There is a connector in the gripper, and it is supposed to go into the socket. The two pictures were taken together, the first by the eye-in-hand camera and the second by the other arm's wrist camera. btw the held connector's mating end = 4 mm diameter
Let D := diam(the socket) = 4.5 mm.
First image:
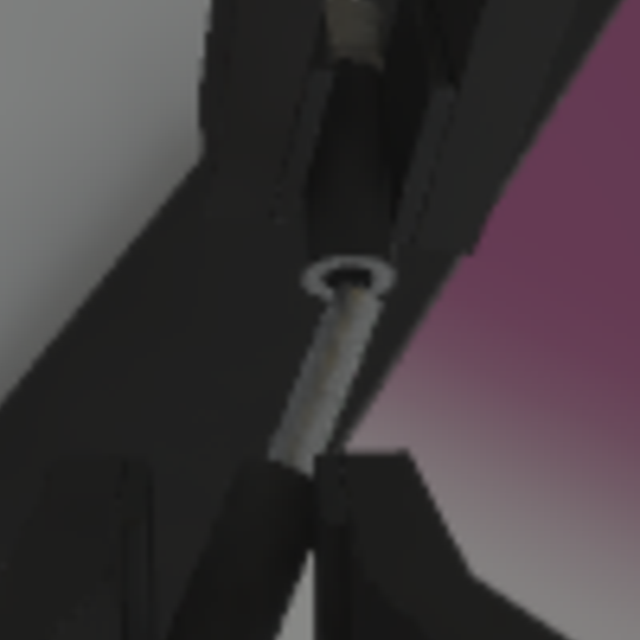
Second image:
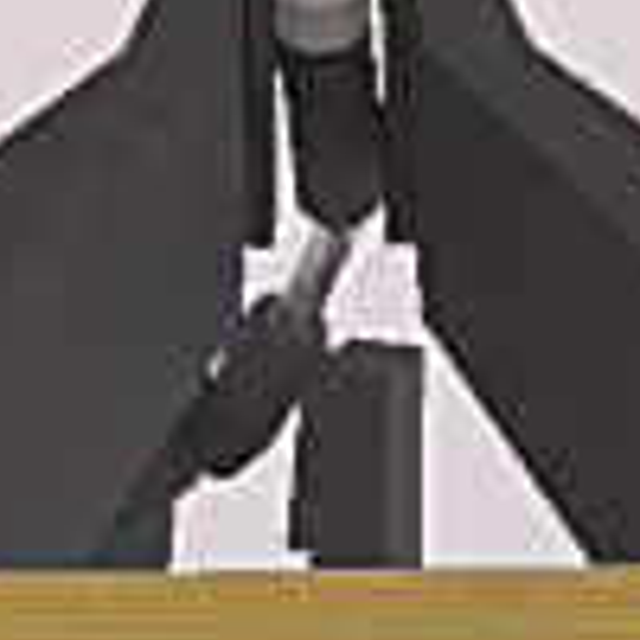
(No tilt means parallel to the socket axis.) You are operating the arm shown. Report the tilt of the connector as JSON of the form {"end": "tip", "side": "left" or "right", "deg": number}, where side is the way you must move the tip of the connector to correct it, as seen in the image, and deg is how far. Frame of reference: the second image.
{"end": "tip", "side": "left", "deg": 20}
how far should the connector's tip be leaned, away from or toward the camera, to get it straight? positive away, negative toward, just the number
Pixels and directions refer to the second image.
+5°
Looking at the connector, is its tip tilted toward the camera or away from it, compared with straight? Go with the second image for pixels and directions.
toward
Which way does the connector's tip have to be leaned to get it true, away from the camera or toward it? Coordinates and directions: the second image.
Away
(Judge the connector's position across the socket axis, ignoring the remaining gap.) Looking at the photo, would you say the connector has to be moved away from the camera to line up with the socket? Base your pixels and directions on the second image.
Yes
